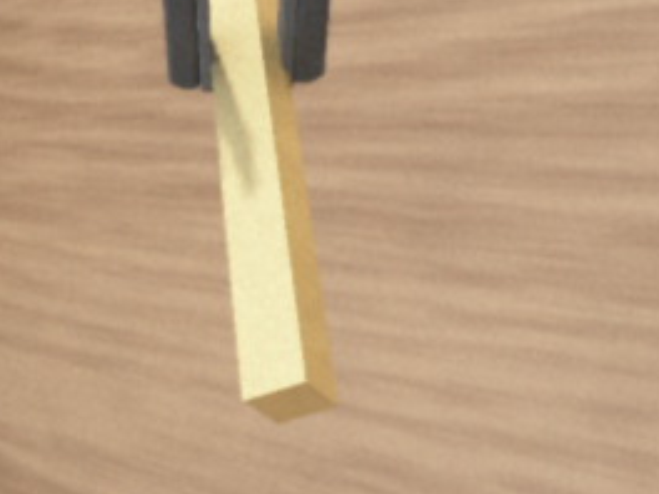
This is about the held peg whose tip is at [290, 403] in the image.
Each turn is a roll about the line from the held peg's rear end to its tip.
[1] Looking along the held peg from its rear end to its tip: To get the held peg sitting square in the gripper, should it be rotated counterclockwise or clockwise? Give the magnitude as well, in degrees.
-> counterclockwise, 30°

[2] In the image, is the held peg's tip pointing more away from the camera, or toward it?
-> toward
